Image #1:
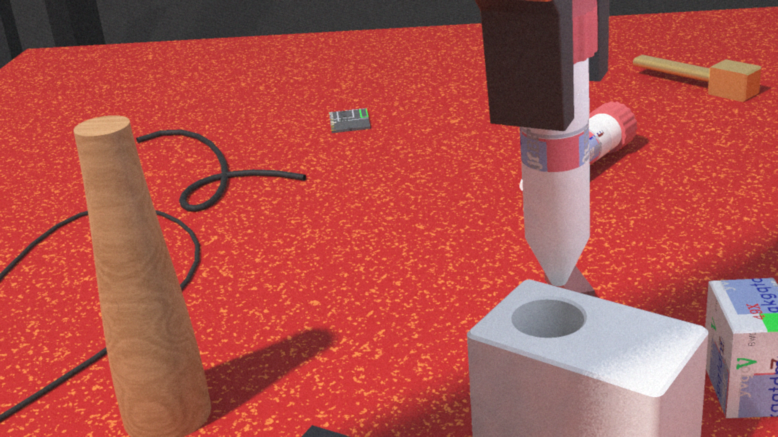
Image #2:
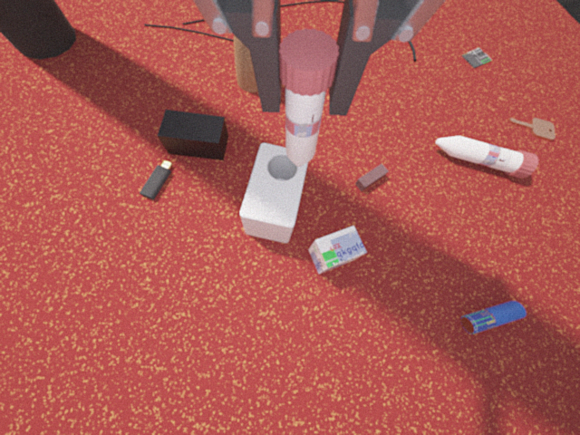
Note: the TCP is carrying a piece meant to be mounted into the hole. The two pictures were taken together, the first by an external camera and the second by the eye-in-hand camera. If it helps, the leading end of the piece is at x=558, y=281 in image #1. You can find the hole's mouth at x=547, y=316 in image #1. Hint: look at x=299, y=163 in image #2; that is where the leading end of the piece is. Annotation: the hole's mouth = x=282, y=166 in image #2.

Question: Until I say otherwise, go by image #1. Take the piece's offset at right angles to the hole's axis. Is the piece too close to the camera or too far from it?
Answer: Too far
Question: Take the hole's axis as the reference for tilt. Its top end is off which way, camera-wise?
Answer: Toward the camera.
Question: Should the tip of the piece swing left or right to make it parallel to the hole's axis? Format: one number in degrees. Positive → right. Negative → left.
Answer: -1.0
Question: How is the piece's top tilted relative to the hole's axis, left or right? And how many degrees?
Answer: left, 1.0 degrees
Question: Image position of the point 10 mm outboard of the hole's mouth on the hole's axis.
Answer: x=547, y=289
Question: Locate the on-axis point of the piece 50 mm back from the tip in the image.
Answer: x=554, y=147
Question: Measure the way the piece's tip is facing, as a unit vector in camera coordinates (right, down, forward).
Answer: [0.11, 0.85, 0.51]
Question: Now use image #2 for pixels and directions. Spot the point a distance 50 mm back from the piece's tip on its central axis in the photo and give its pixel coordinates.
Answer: x=303, y=120
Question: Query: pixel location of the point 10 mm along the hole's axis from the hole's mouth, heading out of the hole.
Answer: x=283, y=160
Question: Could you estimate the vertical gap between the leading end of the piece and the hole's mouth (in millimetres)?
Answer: 6 mm
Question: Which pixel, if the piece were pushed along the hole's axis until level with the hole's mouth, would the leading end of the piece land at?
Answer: x=298, y=167
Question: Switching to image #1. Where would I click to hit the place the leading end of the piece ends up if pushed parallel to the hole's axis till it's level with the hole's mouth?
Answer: x=558, y=296
